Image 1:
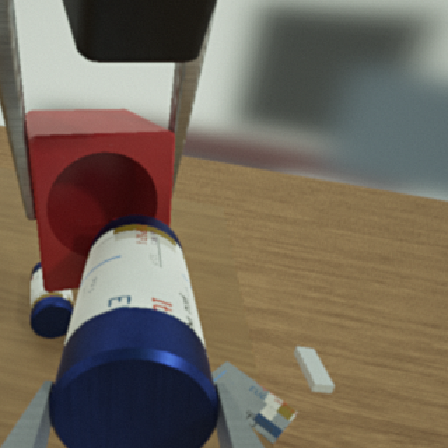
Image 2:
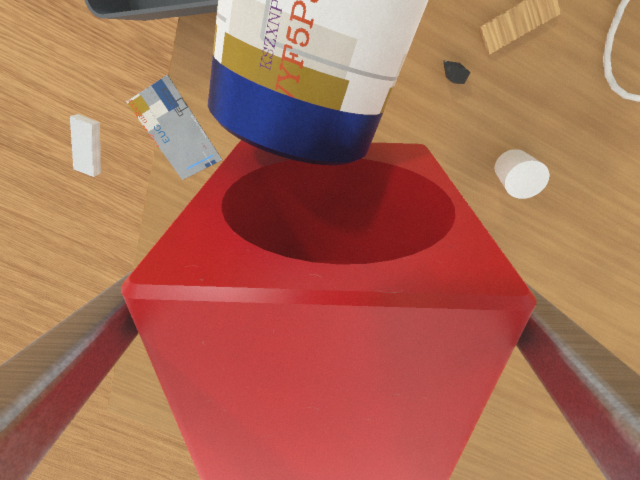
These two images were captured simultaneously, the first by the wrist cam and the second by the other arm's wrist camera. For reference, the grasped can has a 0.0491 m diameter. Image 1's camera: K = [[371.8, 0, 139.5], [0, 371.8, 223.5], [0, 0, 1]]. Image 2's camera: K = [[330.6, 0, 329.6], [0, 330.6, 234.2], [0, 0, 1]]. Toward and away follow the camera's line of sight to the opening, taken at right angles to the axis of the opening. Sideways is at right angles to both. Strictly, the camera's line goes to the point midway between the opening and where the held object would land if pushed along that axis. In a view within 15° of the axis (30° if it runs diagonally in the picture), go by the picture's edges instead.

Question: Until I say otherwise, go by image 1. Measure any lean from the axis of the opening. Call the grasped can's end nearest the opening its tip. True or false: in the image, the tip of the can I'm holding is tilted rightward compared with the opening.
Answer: True
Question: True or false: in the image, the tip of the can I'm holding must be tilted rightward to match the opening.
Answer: False
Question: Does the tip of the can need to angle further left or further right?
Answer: Further left
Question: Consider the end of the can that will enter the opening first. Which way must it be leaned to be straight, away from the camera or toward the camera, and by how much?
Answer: Toward the camera, 9°
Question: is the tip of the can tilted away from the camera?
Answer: yes
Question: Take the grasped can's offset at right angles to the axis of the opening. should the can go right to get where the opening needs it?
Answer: no
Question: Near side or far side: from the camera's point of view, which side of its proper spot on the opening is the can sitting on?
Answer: Far side
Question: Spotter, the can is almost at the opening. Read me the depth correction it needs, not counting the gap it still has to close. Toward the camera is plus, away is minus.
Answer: +29 mm
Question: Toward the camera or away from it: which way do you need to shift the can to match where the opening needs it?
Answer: Toward
